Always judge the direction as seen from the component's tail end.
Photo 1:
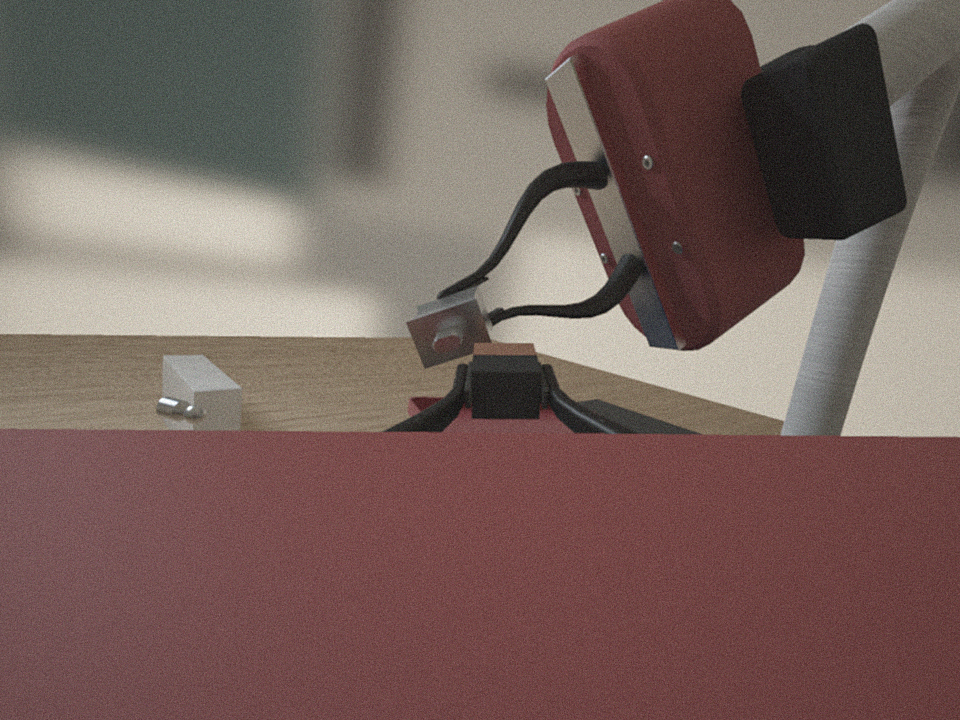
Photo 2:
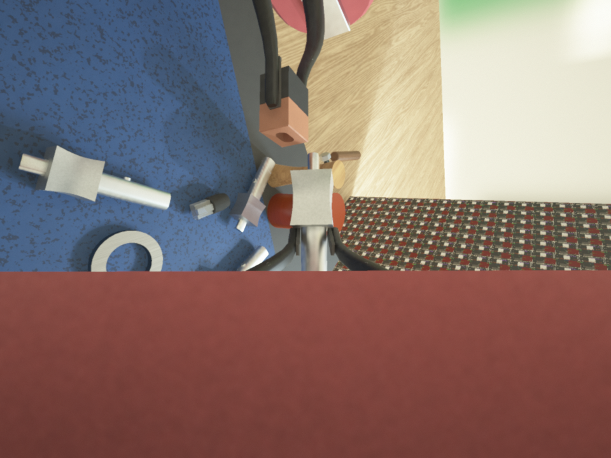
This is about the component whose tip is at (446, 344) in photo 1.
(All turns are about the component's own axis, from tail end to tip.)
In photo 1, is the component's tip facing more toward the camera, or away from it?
Toward
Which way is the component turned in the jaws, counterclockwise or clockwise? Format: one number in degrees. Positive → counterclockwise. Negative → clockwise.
7
